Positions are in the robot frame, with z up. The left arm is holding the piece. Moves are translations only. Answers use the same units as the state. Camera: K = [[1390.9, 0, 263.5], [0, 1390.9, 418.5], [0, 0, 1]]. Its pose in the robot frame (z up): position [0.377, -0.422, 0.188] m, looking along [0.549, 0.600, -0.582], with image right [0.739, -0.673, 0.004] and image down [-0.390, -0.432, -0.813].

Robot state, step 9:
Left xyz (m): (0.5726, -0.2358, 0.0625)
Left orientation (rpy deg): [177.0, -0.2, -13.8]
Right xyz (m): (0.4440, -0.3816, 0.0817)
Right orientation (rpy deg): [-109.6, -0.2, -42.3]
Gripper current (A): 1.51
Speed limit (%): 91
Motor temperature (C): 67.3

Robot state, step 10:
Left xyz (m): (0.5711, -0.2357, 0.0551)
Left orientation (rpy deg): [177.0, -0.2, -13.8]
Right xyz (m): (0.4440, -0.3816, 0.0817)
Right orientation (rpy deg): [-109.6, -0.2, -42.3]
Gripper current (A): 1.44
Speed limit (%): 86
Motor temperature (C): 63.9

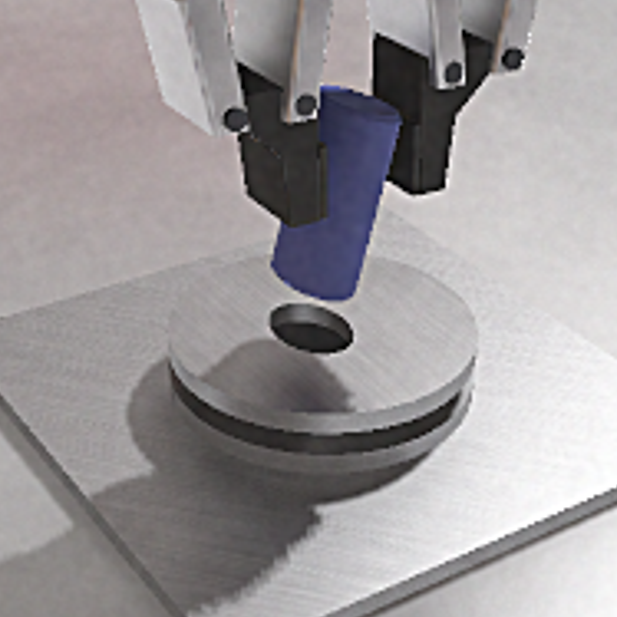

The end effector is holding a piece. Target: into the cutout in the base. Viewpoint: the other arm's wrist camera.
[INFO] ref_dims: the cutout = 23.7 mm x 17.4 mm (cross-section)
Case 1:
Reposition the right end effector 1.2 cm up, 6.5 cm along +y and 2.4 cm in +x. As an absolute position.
(0.4680, -0.3166, 0.0937)
